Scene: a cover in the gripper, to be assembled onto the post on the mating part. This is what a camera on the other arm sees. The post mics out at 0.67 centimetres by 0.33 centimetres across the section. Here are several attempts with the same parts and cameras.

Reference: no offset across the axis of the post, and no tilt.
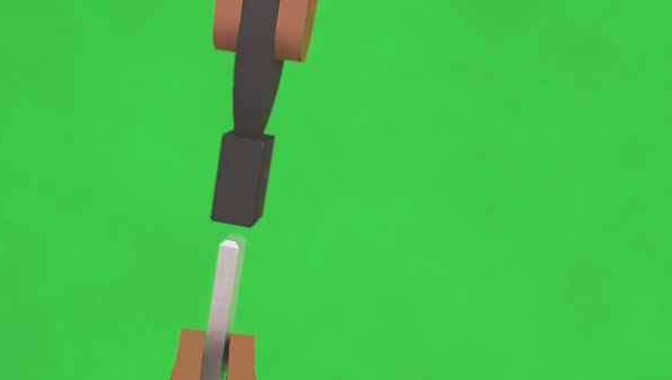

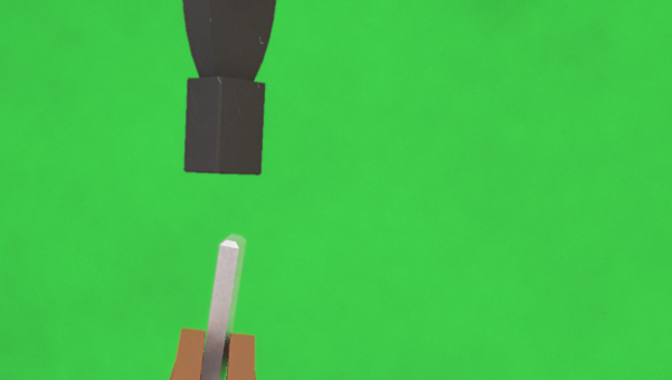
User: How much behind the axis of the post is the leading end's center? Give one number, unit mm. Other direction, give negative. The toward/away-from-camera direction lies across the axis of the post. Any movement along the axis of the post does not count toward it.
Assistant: -10.8
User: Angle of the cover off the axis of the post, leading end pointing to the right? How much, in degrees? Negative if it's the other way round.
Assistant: 6
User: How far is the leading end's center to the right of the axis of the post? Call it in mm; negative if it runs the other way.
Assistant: -3.4
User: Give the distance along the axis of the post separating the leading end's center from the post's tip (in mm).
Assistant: 12.6

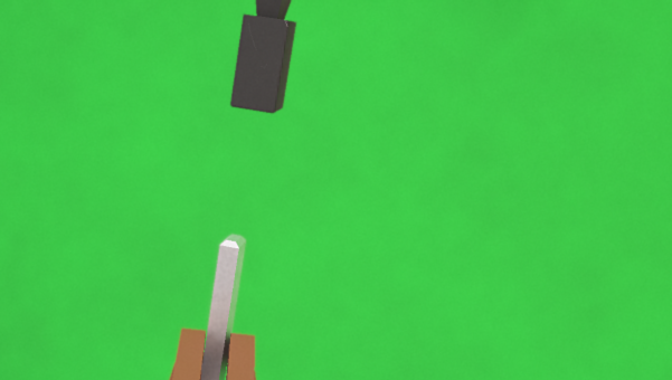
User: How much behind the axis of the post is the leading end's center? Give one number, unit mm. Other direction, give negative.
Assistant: -1.1
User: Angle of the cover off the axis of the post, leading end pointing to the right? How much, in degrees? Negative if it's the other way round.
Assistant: 0
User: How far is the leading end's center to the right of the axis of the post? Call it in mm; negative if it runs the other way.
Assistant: 0.6
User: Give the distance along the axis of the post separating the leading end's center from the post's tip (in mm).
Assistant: 22.6

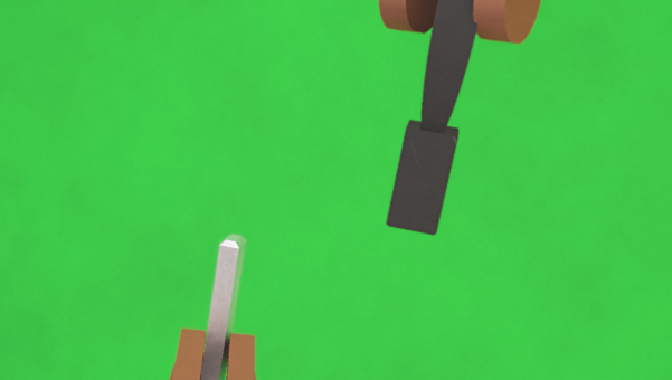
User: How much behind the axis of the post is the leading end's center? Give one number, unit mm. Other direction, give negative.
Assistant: -15.2
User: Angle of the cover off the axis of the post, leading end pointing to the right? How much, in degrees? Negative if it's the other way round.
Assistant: -1
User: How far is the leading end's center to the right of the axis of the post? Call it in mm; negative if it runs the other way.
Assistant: 27.6
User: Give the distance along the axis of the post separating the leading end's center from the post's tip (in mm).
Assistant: 10.6

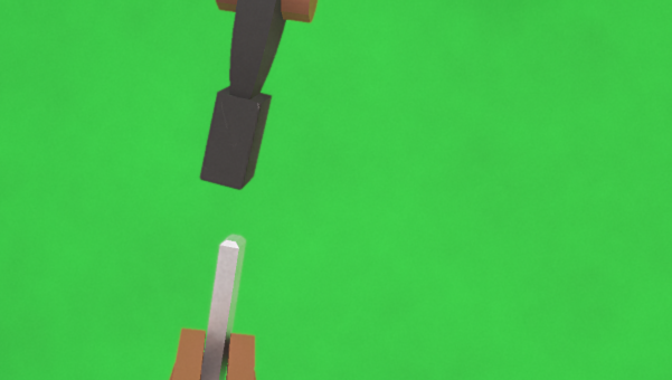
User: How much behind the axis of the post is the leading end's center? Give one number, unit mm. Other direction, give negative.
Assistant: -2.0
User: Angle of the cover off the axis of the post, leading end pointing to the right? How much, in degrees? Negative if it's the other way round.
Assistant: -4
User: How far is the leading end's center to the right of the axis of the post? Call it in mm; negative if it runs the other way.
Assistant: -2.6
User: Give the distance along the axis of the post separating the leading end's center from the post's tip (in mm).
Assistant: 10.4

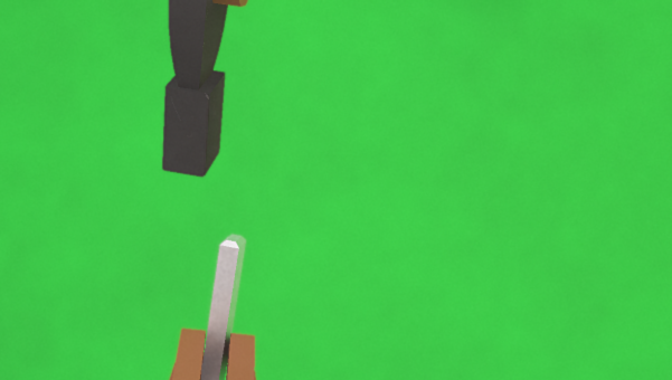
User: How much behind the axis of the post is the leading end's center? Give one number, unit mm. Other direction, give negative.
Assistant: -0.6
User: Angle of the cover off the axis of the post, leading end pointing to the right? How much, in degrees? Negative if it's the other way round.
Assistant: 4
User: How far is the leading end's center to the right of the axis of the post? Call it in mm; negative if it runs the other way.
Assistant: -9.0
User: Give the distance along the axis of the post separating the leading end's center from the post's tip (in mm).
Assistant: 12.2

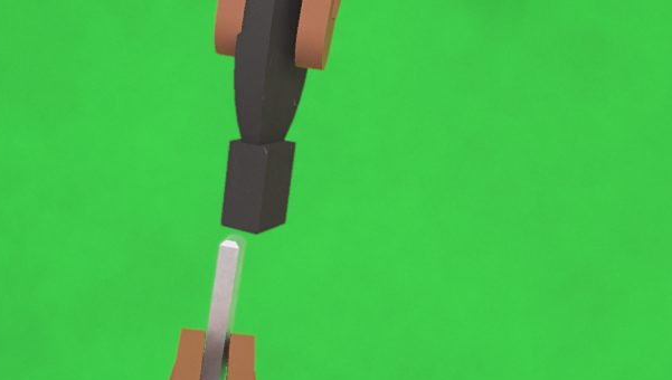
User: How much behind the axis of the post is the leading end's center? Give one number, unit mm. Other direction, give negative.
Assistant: -0.3
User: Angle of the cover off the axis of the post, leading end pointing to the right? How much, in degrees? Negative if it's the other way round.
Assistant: 2
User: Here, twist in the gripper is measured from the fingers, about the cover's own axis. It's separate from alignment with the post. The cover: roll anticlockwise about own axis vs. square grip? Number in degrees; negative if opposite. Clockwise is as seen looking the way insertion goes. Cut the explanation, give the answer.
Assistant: -18
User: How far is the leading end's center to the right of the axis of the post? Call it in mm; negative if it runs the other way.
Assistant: 3.0
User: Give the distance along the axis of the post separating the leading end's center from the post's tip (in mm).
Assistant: 2.8

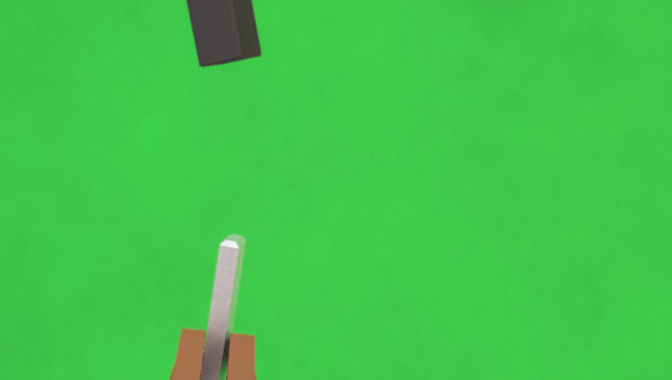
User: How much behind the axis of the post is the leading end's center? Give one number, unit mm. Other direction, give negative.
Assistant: -4.2
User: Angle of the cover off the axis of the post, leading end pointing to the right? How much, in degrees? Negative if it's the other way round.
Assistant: 19
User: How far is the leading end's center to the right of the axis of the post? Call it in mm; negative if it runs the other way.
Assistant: -4.6
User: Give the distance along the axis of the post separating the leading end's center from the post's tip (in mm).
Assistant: 29.5
